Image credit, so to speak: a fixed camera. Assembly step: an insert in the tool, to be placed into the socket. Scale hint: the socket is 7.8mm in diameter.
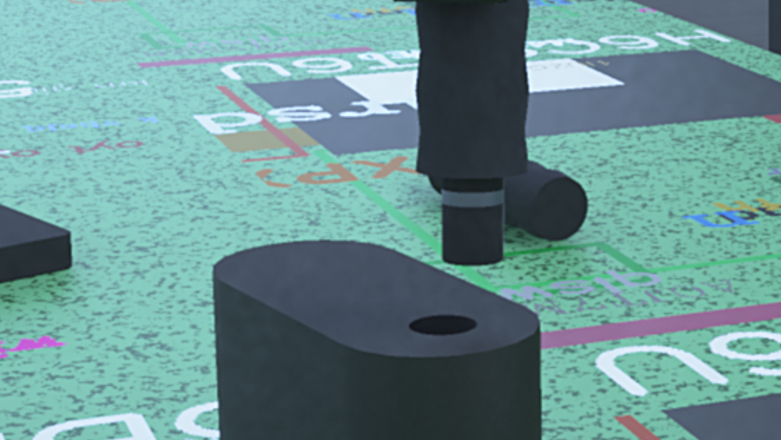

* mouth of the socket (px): (443, 324)
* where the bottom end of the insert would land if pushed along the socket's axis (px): (473, 321)
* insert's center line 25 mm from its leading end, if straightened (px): (468, 42)
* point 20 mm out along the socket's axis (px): (439, 152)
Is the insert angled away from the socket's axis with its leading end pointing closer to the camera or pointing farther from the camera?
closer
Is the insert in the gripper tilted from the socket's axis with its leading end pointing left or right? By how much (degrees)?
left, 1.0 degrees
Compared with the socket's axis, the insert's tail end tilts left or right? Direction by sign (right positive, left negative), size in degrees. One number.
+1.0
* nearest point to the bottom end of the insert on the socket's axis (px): (441, 264)
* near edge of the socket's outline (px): (443, 335)
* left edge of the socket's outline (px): (408, 325)
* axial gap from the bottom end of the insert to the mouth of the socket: 7 mm
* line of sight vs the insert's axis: 79.1 degrees
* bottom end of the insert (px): (472, 260)
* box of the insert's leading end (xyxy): [441, 254, 503, 266]
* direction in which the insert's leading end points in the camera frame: [-0.01, 0.99, 0.11]
